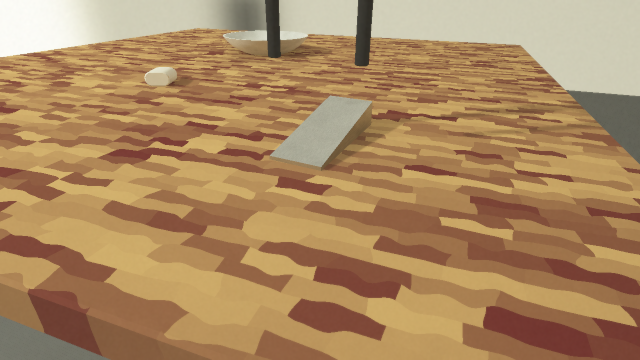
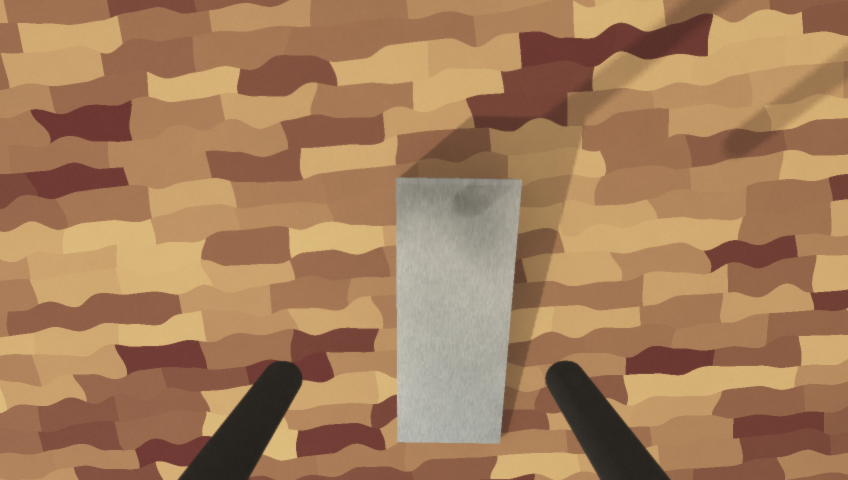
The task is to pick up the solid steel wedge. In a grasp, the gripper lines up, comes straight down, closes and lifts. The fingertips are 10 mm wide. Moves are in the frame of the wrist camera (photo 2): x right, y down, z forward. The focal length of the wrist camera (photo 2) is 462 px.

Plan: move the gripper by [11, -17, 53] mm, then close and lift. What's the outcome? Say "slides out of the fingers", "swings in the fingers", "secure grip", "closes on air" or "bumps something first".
secure grip

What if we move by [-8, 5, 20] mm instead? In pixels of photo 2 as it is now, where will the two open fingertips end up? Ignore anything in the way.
[294, 374] and [501, 374]

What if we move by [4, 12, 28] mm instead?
[339, 389] and [535, 389]
